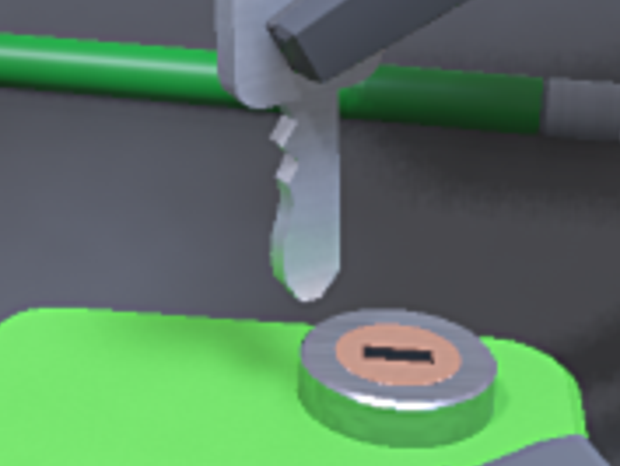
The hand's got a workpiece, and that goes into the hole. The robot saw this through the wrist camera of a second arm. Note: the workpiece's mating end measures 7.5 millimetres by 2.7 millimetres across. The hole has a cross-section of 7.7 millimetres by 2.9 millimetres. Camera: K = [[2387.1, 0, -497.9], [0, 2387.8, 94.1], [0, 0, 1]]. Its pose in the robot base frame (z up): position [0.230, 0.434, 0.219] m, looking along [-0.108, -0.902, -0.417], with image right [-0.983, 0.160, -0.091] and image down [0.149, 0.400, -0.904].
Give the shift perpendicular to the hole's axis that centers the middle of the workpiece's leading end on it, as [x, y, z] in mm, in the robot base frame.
[-9.2, 4.8, 0.0]

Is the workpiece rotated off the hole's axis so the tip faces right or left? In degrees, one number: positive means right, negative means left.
4

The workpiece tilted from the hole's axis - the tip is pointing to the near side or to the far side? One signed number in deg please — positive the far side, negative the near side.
-1

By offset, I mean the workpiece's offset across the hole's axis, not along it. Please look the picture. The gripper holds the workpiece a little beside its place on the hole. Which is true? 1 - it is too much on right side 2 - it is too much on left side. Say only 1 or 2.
2

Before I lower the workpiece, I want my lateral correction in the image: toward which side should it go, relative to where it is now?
The right.

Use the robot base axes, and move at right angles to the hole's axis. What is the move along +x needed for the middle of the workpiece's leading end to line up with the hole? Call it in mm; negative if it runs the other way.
-9.2

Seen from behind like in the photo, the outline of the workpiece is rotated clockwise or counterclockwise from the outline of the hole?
counterclockwise
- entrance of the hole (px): (397, 354)
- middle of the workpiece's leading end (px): (304, 294)
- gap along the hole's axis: 6.9 mm
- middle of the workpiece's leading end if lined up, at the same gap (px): (401, 302)
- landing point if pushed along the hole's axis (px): (301, 346)
